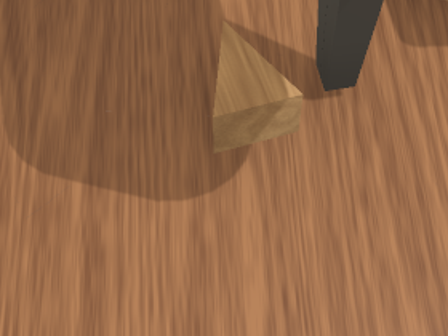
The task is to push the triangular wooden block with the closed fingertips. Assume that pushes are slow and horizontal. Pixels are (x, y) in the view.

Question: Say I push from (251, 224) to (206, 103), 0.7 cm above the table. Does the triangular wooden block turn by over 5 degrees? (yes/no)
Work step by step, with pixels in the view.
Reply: In the view, it goes mostly up.
The center of mass is at (245, 95). Projected to the push's height, it's at (245, 102).
The push's line passes left of the center of mass.
Pushing up, left of the center of mass, turns it clockwise.
Answer: yes
